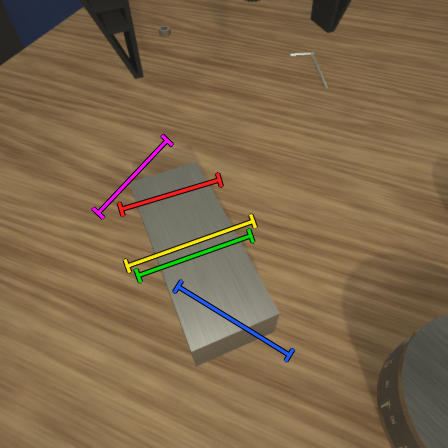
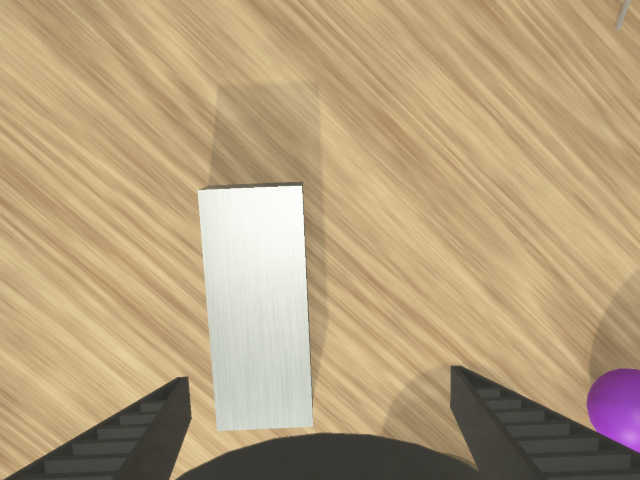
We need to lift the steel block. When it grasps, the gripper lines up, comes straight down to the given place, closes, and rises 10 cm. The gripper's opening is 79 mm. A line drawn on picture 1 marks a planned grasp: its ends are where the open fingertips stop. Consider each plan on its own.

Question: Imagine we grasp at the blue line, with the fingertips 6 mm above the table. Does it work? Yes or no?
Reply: No

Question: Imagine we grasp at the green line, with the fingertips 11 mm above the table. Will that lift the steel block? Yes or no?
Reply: Yes
